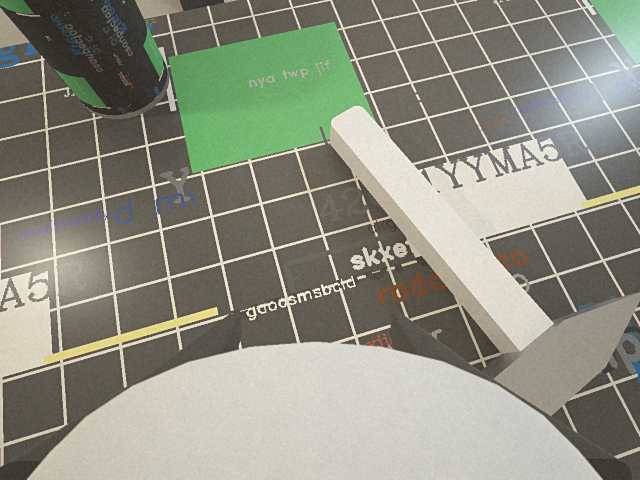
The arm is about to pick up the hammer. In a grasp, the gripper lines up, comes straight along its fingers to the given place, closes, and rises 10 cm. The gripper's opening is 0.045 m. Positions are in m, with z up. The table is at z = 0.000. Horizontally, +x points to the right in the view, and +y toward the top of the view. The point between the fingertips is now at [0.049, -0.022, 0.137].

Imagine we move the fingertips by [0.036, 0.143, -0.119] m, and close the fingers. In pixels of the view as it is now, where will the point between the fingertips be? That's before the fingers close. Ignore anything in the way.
[366, 146]

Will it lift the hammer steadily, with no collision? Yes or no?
No
